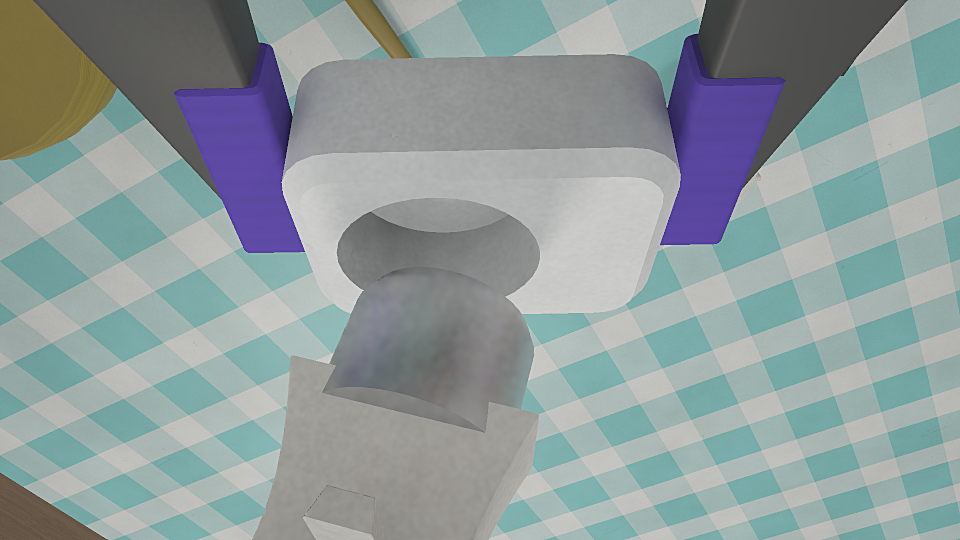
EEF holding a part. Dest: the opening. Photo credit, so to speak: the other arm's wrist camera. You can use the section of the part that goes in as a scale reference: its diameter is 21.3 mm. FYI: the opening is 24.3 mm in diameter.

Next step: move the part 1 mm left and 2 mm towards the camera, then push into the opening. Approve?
Not yet. Swing the part's back end 16° right and 4° away from the camera, pivoting on its tip. Then make that move, and slide it straight in.
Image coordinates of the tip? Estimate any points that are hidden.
x=449, y=318
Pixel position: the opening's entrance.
x=439, y=260
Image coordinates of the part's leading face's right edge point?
x=528, y=337
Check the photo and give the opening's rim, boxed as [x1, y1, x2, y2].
[337, 198, 539, 309]
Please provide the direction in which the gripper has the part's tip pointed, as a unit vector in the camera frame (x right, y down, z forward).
[0.25, -0.77, 0.58]
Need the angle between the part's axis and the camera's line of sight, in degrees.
59
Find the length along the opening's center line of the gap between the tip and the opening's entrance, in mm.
7
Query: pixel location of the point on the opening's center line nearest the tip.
x=438, y=311
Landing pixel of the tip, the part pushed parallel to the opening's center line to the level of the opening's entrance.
x=449, y=267
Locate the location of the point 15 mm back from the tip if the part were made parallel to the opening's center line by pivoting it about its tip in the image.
x=448, y=442
